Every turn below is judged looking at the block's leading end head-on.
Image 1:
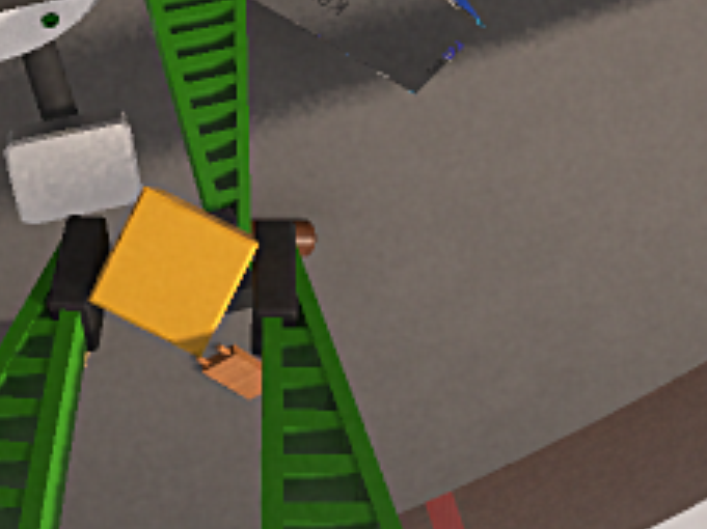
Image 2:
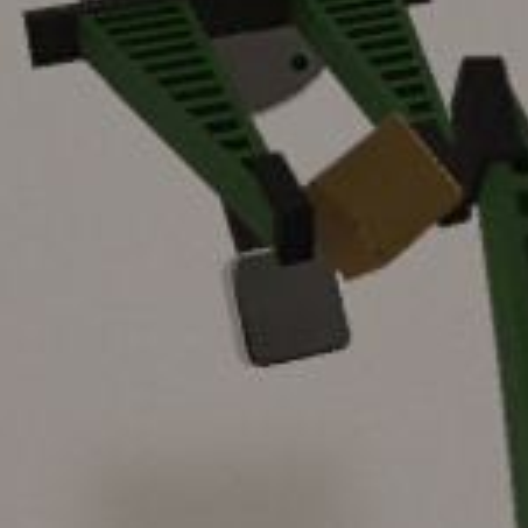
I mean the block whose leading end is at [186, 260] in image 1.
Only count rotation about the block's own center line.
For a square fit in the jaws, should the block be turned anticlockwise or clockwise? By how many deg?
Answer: Clockwise, 25.5 deg
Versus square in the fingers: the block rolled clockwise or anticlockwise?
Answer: Anticlockwise
